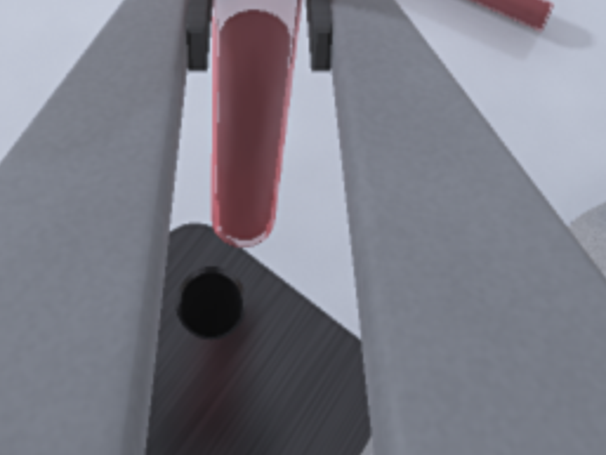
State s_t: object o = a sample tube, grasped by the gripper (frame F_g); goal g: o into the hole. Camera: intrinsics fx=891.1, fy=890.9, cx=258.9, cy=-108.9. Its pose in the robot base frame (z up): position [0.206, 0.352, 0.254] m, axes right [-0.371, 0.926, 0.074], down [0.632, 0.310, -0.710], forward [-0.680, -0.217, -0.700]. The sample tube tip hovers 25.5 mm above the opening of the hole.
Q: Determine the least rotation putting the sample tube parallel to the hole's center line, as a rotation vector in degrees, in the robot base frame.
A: [-1, -1, 0]
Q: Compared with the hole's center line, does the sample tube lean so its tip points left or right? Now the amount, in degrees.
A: right, 2°
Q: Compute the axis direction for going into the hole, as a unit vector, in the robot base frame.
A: [0.00, 0.00, -1.00]
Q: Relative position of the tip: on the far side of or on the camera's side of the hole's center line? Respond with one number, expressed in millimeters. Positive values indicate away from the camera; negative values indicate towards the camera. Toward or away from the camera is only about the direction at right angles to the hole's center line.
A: 6
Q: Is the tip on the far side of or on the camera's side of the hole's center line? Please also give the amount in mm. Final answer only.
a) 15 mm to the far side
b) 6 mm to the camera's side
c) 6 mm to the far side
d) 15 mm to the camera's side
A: c
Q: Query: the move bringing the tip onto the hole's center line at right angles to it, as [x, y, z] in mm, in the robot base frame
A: [6.7, -2.3, 0.0]
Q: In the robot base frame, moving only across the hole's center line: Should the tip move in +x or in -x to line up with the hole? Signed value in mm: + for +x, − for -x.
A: 7
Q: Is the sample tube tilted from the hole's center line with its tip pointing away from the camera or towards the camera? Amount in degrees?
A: away, 1°
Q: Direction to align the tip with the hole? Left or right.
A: left
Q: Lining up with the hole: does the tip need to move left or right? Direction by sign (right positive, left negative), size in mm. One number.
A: -4
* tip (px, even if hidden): (243, 218)
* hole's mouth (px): (211, 302)
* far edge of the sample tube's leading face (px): (246, 191)
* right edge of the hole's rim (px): (242, 306)
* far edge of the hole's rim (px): (215, 270)
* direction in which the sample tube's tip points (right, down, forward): [-0.04, 0.70, 0.71]
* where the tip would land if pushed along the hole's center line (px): (235, 275)
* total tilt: 2°
